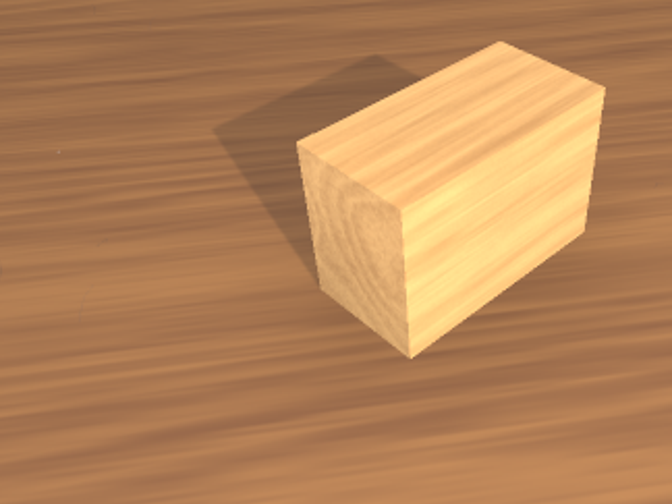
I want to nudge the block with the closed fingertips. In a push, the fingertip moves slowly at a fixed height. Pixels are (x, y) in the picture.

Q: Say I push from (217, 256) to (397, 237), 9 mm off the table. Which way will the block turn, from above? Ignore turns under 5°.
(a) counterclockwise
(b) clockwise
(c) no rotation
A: a
